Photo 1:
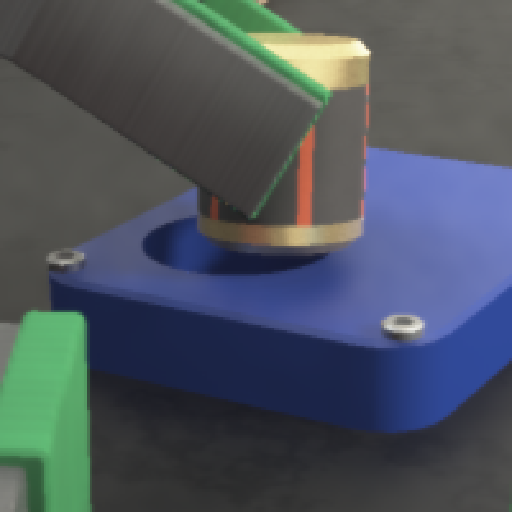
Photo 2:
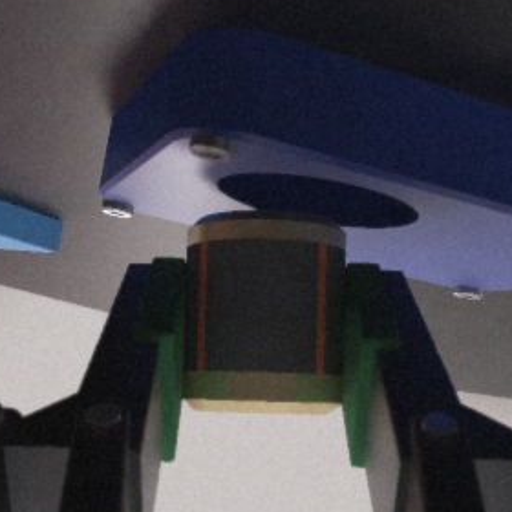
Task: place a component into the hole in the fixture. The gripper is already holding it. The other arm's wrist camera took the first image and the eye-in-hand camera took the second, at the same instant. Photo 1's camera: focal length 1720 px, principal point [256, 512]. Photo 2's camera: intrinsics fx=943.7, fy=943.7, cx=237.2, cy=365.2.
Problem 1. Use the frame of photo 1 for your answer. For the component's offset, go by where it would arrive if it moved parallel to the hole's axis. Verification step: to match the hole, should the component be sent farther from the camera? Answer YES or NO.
YES

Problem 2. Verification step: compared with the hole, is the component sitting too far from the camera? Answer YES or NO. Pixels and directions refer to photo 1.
NO

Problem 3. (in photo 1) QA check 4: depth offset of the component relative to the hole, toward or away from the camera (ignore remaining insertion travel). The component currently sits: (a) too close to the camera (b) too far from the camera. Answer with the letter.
a

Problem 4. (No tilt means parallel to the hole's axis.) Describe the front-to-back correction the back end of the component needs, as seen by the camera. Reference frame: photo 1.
Leaning toward the camera

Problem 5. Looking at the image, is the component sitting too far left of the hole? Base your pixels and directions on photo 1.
No

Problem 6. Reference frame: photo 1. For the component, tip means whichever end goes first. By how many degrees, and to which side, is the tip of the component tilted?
2° to the left

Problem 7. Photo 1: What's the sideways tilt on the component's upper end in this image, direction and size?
Right, 2°

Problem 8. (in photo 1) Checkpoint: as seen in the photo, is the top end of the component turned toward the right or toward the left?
right
